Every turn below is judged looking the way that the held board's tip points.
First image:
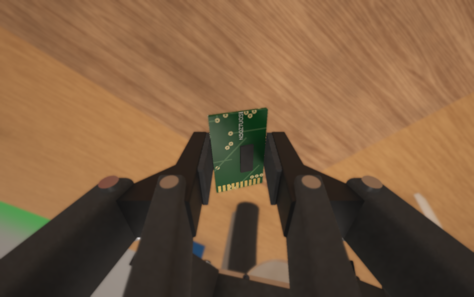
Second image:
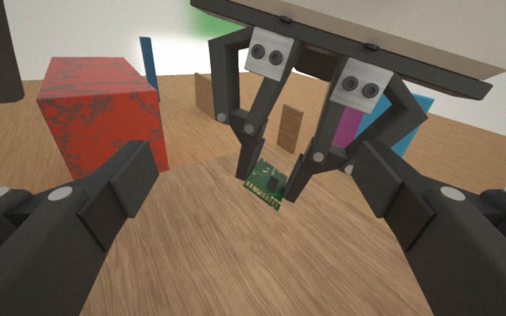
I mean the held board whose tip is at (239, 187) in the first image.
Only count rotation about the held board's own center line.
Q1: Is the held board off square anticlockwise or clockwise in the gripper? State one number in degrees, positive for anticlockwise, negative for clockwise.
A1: +16
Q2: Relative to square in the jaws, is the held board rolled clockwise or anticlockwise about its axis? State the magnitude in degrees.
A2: 16 deg anticlockwise
